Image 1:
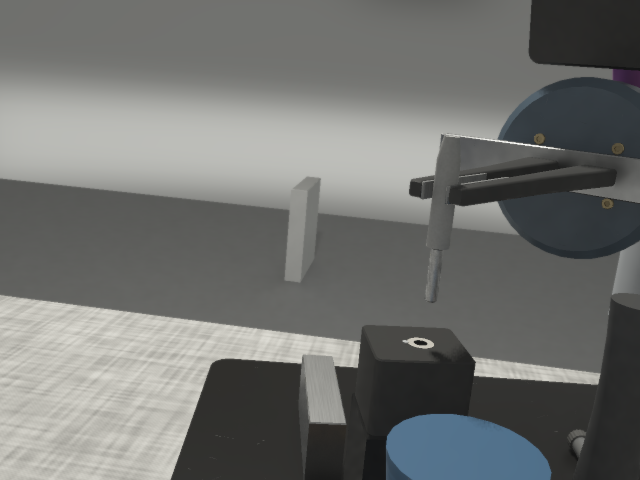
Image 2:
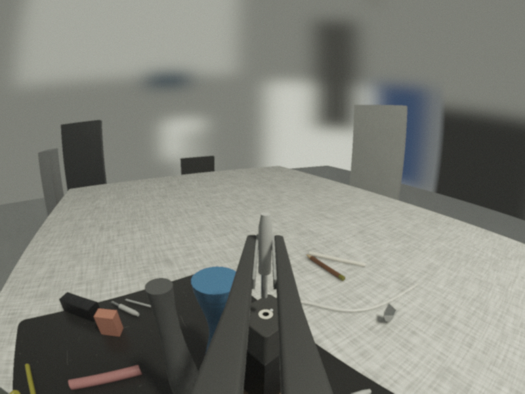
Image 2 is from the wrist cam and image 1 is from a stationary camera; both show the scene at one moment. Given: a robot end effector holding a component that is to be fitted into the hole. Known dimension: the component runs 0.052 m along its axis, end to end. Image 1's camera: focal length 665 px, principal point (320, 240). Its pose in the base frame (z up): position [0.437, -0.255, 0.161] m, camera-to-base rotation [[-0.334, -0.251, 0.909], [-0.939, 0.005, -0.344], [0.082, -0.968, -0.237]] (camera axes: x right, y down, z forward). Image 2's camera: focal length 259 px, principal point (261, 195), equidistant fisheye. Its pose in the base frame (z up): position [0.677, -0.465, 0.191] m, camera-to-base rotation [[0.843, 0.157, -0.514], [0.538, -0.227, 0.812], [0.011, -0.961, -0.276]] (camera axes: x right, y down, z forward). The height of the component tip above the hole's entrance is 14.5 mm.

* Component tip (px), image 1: (430, 301)
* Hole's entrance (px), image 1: (420, 343)
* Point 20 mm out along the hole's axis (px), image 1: (428, 284)
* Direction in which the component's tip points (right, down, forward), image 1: [-0.08, 0.97, 0.24]
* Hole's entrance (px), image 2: (265, 314)
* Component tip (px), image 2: (264, 297)
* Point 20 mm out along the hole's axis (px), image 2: (266, 289)
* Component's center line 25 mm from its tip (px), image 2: (264, 261)
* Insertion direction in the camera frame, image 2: [-0.01, 0.96, 0.28]
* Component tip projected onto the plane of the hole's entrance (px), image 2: (263, 314)
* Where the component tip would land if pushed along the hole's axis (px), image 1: (425, 343)

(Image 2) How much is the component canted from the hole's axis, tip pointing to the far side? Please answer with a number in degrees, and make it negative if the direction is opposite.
0

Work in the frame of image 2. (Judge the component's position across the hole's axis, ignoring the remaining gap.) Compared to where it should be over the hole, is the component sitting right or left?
left

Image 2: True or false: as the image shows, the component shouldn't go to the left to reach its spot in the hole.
True

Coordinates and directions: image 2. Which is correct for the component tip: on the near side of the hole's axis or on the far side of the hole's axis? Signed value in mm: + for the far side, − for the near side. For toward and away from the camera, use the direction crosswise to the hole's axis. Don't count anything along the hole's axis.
-0.8

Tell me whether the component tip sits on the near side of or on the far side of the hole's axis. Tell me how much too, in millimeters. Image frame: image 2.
0.8 mm to the near side

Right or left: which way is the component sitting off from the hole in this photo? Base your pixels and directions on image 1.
right

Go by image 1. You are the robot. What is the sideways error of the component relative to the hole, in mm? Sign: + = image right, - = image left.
+1.5 mm
